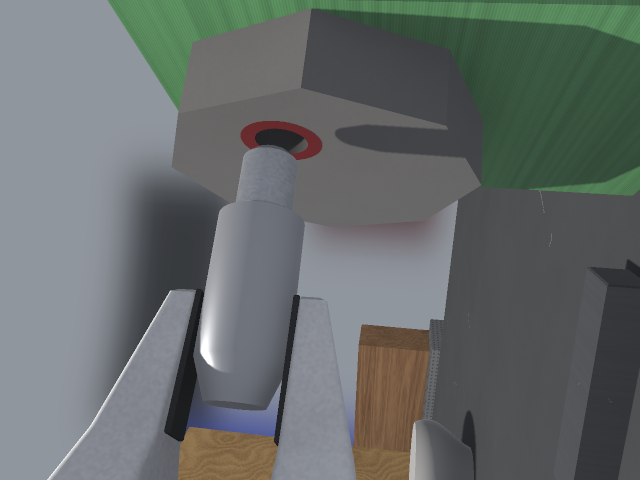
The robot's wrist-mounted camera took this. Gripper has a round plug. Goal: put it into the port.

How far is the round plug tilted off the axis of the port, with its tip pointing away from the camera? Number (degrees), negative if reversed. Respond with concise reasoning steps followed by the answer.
If it were straight, the round plug would be seen about 65° from end-on
It's seen about 59° from end-on
Its tail end leans 65 - 59 = 6° nearer to the camera, so its tip points further from the camera
So: 6
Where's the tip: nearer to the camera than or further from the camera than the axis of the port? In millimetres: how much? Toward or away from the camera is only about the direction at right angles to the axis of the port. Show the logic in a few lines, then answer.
Tip at [271, 155], port at [281, 141]
Gap along the axis ≈ 5.3 mm
Pushed straight in, it lands at [275, 130]
Its miss has a component of 9.6 px nearer to the camera
Scale that way ≈ 2.32 px/mm
Offset = 9.6 / 2.32 = 4.1 mm
So: Nearer, 4.1 mm
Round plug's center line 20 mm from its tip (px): [257, 251]
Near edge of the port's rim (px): [283, 129]
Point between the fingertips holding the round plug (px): [251, 299]
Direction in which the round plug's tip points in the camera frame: [0.09, -0.92, 0.39]
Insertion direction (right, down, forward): [0.11, -0.95, 0.30]
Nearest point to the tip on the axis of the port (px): [278, 165]
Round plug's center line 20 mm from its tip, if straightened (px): [257, 254]
